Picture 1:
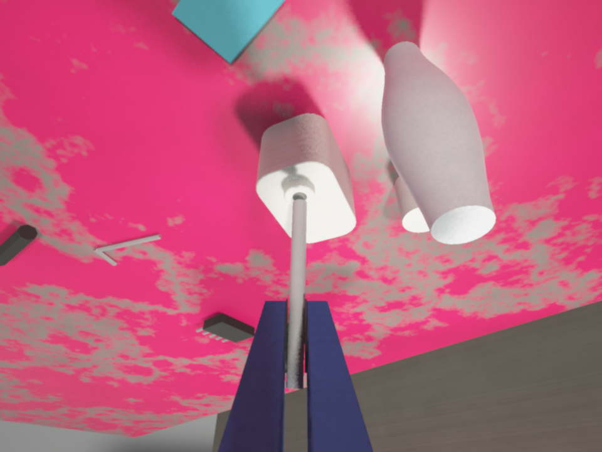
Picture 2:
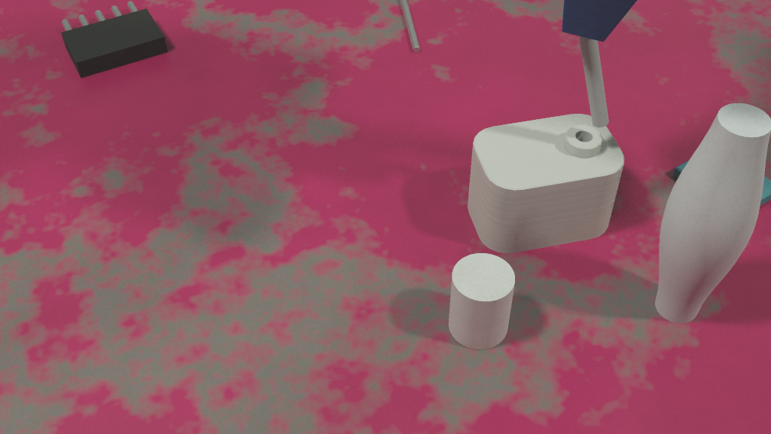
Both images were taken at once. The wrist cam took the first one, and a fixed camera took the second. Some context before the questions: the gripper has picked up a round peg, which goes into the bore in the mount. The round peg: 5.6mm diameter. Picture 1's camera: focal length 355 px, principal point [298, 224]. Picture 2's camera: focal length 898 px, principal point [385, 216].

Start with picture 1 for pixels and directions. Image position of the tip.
[299, 202]
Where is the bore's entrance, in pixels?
[299, 197]
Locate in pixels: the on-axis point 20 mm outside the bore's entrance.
[299, 235]
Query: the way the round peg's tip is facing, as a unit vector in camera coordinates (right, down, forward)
[0.03, -0.92, 0.40]
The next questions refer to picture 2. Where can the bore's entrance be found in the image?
[584, 136]
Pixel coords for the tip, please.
[600, 122]
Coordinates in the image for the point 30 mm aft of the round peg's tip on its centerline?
[589, 50]
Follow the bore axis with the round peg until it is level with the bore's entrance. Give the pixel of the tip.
[597, 138]
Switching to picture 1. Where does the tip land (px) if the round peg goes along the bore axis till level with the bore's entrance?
[300, 189]
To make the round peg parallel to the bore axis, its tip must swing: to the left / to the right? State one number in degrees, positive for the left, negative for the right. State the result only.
1
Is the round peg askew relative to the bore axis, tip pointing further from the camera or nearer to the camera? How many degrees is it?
nearer, 16°
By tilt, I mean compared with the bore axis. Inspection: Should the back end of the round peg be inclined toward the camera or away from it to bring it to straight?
The back end should be inclined 16° toward the camera.
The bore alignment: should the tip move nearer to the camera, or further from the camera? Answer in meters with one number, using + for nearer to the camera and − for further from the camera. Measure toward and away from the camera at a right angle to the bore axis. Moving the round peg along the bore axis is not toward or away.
-0.005
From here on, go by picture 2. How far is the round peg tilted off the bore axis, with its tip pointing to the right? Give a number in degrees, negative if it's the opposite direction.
16
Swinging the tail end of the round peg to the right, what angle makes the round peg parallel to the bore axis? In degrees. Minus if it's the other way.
16
